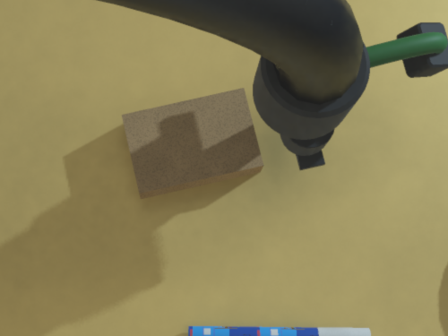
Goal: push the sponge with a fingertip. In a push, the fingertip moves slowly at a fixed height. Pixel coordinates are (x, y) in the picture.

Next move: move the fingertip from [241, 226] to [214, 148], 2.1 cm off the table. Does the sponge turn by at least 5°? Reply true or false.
true
